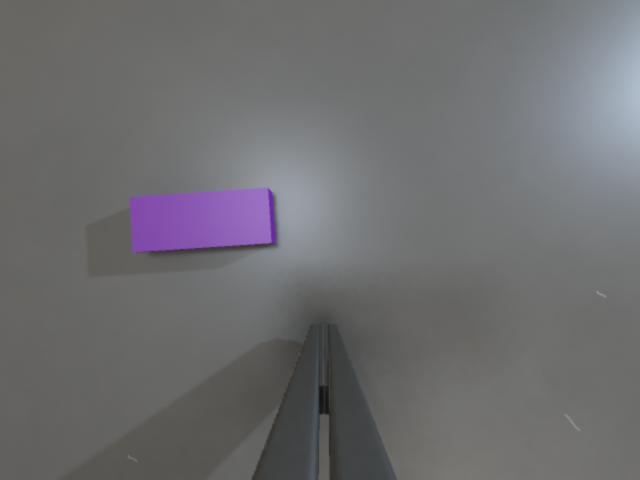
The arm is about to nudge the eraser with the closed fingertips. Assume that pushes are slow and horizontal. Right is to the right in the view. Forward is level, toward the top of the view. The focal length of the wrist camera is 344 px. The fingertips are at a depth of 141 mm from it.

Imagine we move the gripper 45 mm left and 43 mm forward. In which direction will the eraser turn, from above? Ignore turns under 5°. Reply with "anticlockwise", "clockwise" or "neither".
anticlockwise

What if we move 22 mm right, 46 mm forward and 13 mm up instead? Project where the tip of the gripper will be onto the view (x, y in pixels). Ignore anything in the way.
(382, 221)
